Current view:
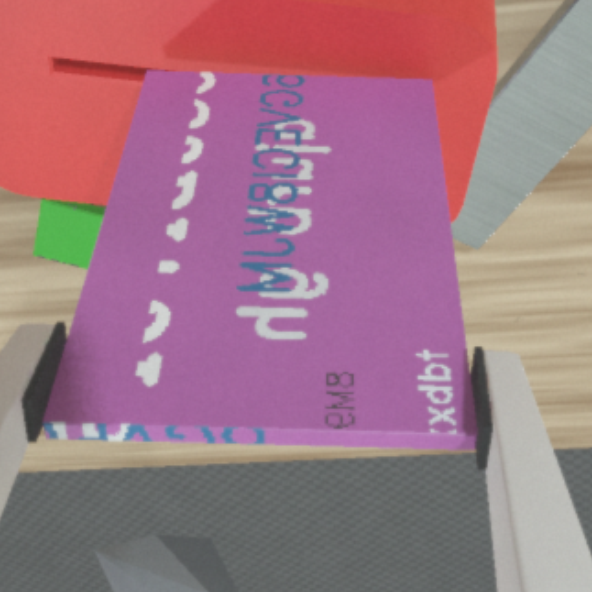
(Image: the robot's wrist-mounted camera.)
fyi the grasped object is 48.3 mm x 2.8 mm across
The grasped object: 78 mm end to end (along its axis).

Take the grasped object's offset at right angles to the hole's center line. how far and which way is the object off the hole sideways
17 mm right
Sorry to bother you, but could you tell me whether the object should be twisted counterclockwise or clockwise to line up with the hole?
Clockwise
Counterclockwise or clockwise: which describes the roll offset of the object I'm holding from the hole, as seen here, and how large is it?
Counterclockwise, 3.5°.
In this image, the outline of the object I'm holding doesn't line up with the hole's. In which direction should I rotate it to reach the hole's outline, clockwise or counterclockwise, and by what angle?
Clockwise, 3.5°.
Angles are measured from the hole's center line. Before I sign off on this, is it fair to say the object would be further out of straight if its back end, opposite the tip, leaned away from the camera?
No
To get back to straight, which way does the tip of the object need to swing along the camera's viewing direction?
Toward the camera
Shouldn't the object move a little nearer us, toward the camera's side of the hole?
No
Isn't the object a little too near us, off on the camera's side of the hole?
Yes
